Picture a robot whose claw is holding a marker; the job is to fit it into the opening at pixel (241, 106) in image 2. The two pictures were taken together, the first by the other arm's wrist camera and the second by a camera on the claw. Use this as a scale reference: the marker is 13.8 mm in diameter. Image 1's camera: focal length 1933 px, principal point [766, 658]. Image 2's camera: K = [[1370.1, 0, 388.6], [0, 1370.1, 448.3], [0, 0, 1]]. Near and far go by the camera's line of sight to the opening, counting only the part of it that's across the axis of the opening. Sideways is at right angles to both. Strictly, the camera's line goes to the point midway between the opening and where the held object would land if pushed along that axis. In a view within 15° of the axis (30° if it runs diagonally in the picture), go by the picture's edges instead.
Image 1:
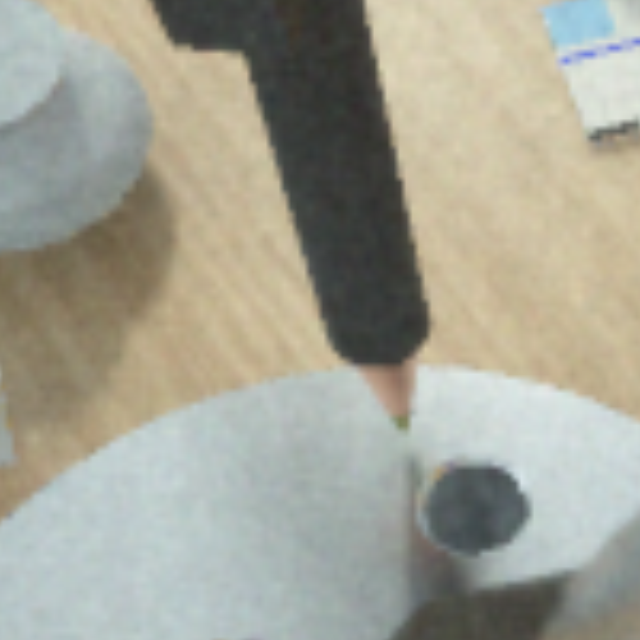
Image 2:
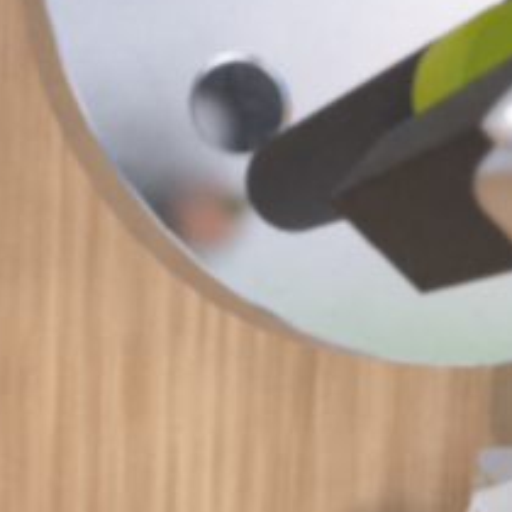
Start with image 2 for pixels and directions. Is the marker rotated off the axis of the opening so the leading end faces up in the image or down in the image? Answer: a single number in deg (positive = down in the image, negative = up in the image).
1
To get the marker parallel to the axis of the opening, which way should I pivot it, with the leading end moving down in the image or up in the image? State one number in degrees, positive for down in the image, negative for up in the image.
-1
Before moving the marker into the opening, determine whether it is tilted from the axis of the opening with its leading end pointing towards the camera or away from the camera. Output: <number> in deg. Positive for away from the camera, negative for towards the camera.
1
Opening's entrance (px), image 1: [473, 504]
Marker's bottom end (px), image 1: [404, 429]
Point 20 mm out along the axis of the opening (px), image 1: [454, 430]
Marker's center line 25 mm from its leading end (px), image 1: [378, 328]
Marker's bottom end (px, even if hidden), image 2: [254, 200]
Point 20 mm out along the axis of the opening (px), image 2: [273, 85]
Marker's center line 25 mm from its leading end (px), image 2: [292, 183]
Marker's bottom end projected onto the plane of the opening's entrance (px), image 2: [250, 201]
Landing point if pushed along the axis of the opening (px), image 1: [407, 438]
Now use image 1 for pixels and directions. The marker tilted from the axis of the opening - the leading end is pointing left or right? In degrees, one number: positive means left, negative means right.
2
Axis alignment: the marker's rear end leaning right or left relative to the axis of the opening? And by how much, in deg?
2° right
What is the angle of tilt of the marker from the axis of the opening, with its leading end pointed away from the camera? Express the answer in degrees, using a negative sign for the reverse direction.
0
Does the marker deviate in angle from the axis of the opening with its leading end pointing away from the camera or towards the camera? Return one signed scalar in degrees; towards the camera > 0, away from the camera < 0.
0
